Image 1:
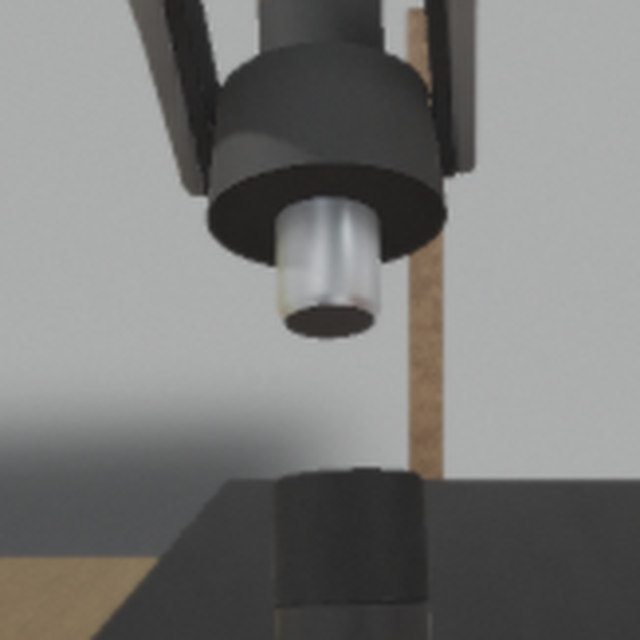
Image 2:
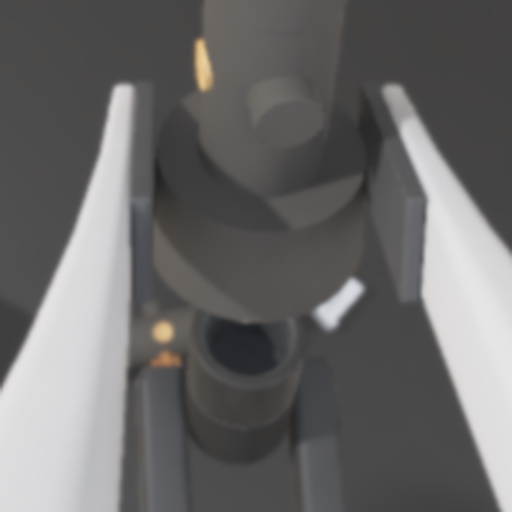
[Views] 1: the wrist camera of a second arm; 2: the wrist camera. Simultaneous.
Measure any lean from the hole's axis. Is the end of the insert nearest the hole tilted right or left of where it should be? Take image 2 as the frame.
right
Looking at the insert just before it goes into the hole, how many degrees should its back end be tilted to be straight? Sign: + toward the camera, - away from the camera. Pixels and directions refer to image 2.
+8°
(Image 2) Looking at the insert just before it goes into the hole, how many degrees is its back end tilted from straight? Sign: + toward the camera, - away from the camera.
-8°
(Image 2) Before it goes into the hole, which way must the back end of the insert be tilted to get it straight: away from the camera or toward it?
The back end must be tilted 8° toward the camera.
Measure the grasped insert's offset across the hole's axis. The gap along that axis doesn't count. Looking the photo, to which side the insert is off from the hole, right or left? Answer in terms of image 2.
Left
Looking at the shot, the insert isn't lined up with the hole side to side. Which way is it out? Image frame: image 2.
Left
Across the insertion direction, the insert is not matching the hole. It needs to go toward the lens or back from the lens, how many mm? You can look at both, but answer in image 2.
Back from the lens, 2.2 mm.
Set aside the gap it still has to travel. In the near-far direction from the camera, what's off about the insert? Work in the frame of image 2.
It's too near the camera.
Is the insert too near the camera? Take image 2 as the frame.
Yes
